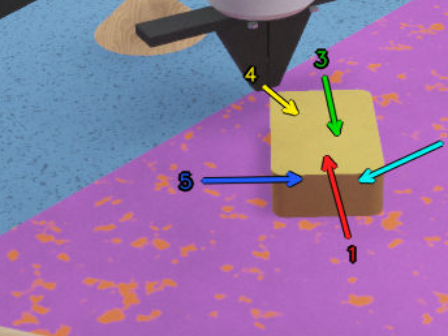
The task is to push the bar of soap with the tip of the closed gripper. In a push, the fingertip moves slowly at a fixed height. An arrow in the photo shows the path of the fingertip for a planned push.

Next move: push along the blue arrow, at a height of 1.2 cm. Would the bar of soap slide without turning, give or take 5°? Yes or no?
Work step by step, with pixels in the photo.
The push goes from (203, 180) to (299, 179).
In the photo, it goes mostly right.
The center of mass is at (323, 150).
The push's line passes below the center of mass.
Pushing right, below the center of mass, turns it counterclockwise.
Answer: No
